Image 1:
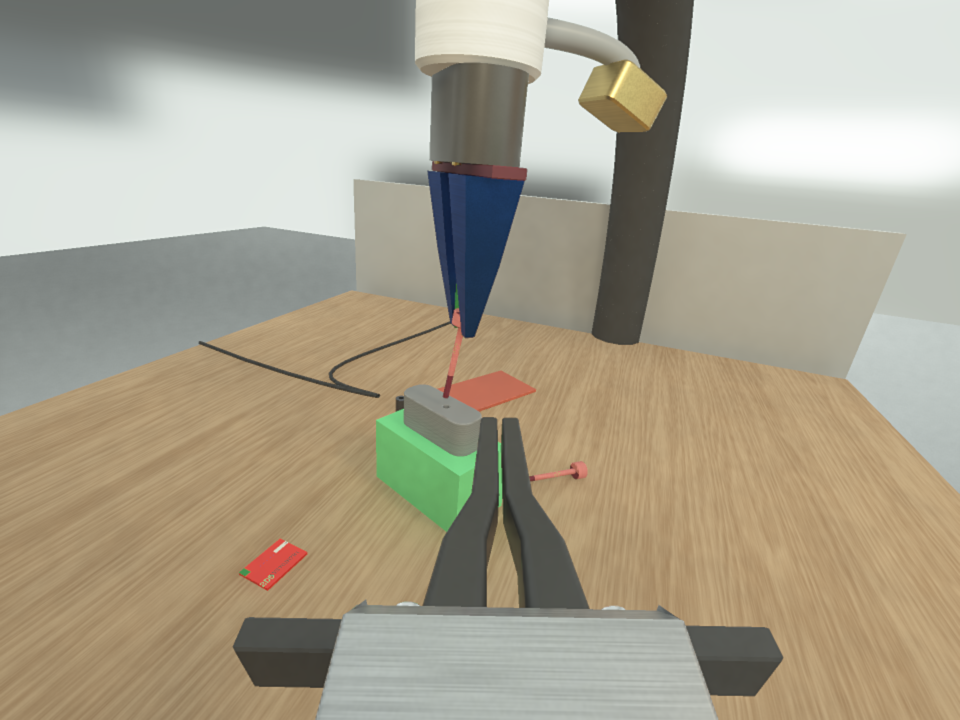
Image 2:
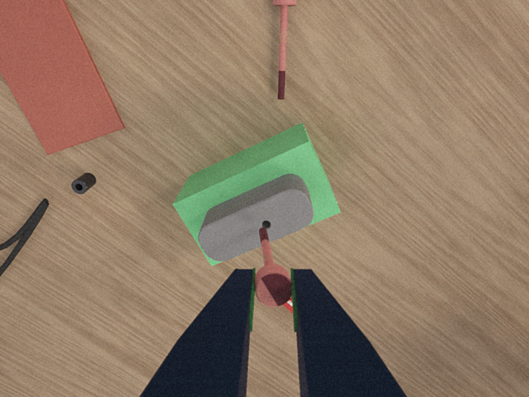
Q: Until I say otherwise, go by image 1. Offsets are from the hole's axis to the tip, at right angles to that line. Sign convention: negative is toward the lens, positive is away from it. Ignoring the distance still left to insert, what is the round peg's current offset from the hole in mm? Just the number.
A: 1.5

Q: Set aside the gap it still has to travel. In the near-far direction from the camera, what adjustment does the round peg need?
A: Move it nearer the camera.

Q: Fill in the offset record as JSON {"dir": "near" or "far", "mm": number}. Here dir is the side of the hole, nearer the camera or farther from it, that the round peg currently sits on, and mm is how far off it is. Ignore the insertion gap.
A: {"dir": "far", "mm": 1.5}

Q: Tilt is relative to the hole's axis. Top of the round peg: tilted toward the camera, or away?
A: Toward

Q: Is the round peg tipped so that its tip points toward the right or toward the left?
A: Its tip points toward the left.
